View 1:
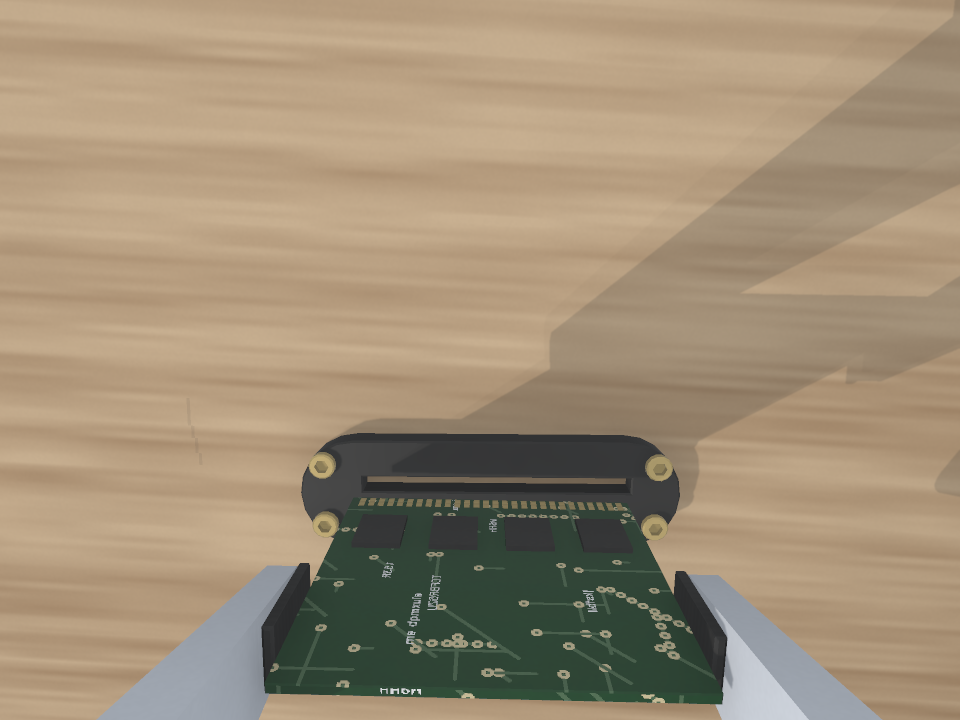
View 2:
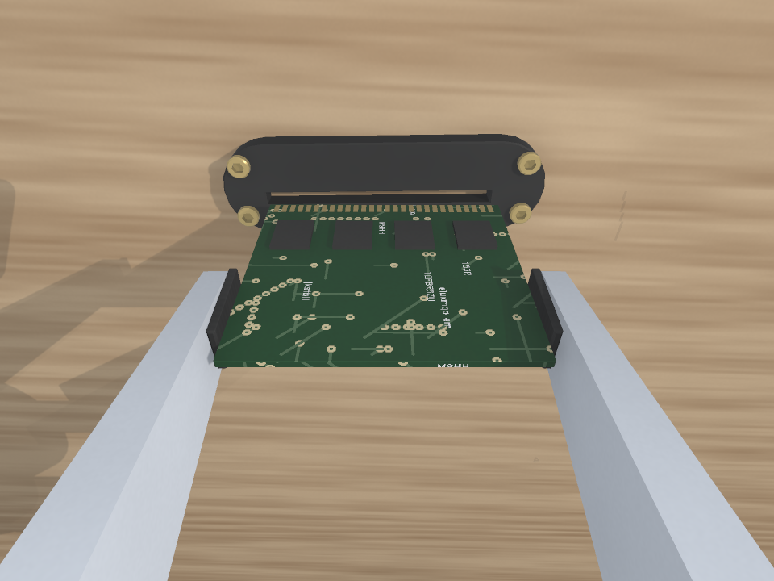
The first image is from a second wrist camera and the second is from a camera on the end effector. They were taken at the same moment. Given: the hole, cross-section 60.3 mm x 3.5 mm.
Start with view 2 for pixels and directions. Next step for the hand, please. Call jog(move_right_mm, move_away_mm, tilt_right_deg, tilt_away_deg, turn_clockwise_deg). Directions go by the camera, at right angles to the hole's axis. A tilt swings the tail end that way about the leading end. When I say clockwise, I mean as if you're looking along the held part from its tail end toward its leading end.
jog(-1.6, 1.0, 0, 0, -1)
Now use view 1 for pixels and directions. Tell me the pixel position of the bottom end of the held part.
(489, 503)
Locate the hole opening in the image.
(496, 485)
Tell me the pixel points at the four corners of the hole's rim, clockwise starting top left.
(362, 477), (631, 479), (630, 493), (363, 491)
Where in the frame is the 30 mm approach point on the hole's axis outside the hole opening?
(499, 554)
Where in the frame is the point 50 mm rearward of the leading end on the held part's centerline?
(492, 662)
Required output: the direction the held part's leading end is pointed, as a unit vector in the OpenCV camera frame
[0.02, -0.23, 0.97]
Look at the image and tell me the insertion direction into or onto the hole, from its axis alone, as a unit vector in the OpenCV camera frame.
[0.02, -0.23, 0.97]
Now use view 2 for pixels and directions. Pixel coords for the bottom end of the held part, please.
(384, 207)
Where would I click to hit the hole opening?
(378, 197)
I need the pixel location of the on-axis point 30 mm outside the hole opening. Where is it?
(377, 260)
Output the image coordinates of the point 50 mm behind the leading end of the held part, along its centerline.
(384, 340)
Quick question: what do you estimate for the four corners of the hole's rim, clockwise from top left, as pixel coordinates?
(265, 193), (491, 190), (489, 202), (267, 204)
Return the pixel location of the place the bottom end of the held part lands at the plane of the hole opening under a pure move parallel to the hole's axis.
(384, 194)
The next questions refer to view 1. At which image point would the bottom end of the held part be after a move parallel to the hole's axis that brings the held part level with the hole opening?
(489, 489)
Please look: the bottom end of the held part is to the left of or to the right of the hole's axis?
left
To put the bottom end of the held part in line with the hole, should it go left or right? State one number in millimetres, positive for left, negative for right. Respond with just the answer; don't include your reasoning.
-1.6
